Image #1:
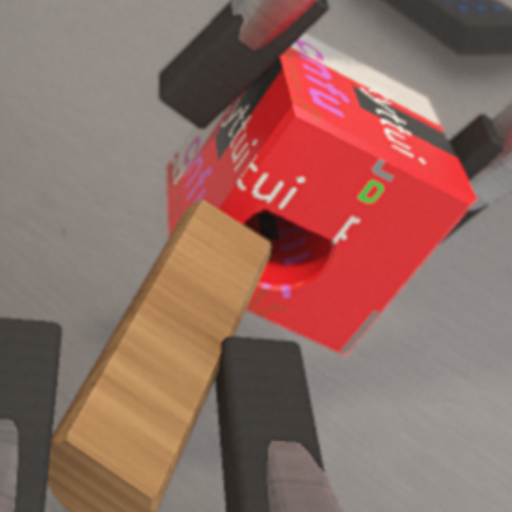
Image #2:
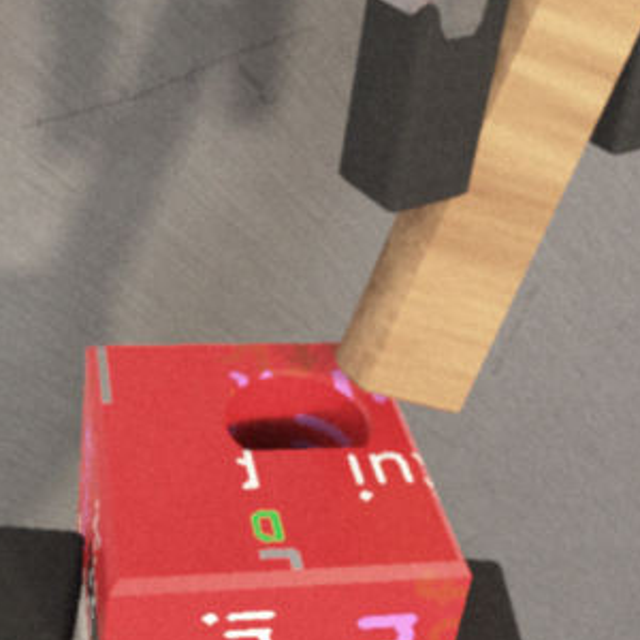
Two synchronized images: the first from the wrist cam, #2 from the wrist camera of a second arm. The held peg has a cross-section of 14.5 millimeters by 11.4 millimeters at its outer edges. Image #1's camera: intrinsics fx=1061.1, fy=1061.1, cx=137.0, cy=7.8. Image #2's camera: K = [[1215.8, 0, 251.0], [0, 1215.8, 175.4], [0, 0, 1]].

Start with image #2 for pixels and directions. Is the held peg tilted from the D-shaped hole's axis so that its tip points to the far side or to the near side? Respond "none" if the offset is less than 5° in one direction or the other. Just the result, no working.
near side
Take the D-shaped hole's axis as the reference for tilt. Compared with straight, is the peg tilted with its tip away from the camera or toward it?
It's tilted with its tip toward the camera.
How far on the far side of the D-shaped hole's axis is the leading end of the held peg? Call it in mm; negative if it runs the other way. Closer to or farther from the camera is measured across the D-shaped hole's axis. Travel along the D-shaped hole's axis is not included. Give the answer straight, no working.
4.2
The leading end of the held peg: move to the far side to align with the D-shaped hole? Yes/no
no
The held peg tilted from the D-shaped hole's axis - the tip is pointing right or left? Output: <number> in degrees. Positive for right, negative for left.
-13
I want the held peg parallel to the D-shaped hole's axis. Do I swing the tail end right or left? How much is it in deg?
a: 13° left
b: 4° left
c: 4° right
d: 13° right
a
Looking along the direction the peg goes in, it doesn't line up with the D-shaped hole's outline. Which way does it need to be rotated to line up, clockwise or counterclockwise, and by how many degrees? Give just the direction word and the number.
clockwise 4
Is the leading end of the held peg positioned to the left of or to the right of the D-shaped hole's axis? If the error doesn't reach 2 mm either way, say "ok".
right
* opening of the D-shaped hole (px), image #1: (283, 248)
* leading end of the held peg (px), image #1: (225, 236)
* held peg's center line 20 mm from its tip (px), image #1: (181, 321)
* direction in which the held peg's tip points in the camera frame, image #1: [0.37, -0.39, 0.84]
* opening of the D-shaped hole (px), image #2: (296, 417)
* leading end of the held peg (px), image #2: (395, 385)
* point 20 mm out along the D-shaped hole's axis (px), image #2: (321, 259)
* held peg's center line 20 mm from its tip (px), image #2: (471, 219)
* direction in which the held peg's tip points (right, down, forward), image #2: [-0.37, 0.90, 0.21]
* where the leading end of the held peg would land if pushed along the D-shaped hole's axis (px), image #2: (390, 411)
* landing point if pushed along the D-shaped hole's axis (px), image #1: (223, 223)
